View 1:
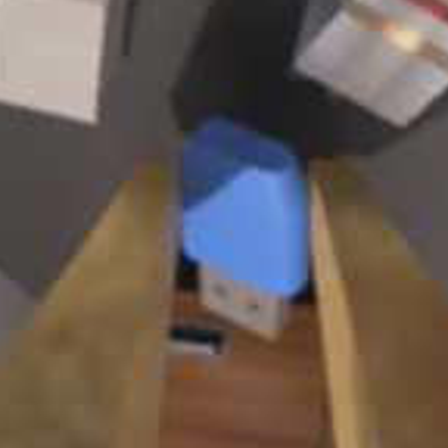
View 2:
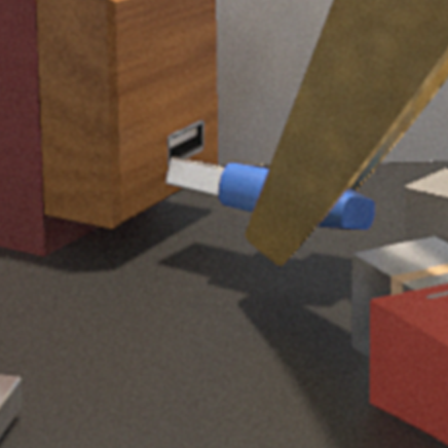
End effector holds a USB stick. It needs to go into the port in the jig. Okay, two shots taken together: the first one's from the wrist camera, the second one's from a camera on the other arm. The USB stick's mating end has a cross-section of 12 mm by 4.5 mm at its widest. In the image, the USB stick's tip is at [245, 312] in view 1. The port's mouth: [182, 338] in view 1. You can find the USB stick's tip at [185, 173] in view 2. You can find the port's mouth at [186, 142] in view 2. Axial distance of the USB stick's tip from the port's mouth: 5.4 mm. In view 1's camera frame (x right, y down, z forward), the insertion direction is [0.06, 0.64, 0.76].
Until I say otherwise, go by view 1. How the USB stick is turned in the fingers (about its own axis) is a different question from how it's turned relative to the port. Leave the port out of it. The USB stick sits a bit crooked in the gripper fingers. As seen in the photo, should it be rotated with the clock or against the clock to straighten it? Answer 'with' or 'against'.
against
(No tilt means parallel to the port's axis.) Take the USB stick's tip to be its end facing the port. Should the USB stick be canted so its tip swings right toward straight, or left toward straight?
Right
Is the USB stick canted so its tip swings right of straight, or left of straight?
Left
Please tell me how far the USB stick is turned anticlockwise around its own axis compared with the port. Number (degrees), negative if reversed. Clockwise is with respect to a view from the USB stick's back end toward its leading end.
-20
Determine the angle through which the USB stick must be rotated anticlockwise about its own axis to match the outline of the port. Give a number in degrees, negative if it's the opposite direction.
20
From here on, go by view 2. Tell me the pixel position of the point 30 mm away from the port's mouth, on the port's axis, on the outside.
[333, 166]
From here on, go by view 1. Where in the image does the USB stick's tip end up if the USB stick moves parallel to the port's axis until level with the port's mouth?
[247, 333]
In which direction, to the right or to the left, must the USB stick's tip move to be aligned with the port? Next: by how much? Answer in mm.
9.5 mm left
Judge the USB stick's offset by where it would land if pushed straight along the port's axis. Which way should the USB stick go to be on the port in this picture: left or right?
left
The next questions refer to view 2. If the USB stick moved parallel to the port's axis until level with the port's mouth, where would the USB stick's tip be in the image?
[160, 168]
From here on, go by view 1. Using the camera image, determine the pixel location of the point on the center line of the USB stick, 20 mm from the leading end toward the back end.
[244, 221]
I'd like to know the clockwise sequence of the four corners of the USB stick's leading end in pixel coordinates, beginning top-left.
[218, 284], [289, 318], [273, 341], [201, 305]
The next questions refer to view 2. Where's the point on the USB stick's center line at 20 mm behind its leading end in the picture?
[283, 195]
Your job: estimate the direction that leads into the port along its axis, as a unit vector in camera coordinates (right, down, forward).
[-0.84, -0.08, 0.54]
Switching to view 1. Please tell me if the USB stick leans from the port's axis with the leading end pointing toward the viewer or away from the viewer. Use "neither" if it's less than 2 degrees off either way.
neither
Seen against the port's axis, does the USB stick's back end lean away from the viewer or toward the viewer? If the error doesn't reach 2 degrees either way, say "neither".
neither
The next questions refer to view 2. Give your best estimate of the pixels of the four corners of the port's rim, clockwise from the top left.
[168, 139], [202, 122], [202, 146], [169, 163]
